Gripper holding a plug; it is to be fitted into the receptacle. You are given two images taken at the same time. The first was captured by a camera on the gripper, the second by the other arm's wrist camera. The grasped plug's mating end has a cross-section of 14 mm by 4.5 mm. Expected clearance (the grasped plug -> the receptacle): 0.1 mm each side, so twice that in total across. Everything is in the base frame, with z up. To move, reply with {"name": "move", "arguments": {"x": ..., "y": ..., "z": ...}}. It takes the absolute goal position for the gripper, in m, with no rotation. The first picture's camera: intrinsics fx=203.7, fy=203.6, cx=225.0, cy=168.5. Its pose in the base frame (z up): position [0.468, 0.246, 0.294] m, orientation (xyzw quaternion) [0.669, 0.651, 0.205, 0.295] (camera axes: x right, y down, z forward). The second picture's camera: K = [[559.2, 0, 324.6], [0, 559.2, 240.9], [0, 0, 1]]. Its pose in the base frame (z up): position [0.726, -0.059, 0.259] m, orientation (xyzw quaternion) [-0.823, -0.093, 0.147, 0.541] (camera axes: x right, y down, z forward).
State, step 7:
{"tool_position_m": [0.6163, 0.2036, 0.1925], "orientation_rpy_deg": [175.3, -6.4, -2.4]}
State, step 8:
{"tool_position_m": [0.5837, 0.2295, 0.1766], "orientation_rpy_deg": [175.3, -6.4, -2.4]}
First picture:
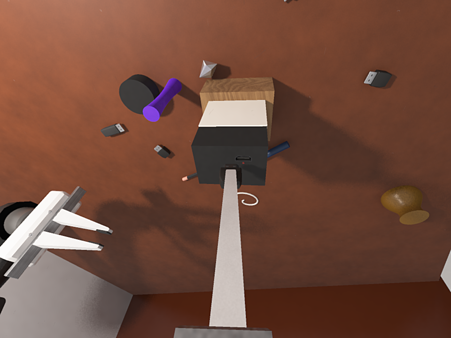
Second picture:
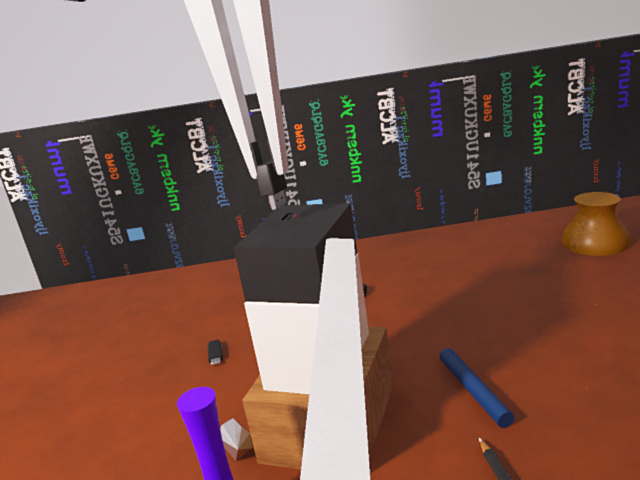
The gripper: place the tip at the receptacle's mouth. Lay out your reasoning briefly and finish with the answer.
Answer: Now at [0.5837, 0.2295, 0.1766]
Move by [-0.0003, 0.0106, -0.0104]
x: 0.5837 - 0.0003 = 0.5834
y: 0.2295 + 0.0106 = 0.2401
z: 0.1766 - 0.0104 = 0.1662
=> {"name": "move", "arguments": {"x": 0.5834, "y": 0.2401, "z": 0.1662}}
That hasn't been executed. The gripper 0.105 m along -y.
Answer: {"name": "move", "arguments": {"x": 0.5837, "y": 0.1245, "z": 0.1766}}
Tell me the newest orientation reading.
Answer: [175.3, -6.4, -2.4]
